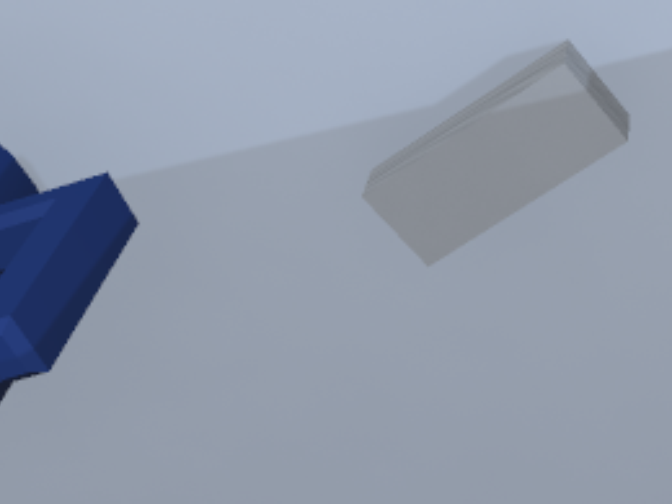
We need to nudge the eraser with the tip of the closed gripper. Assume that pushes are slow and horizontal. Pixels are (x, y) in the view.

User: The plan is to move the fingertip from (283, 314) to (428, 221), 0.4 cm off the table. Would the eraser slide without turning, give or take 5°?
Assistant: Yes
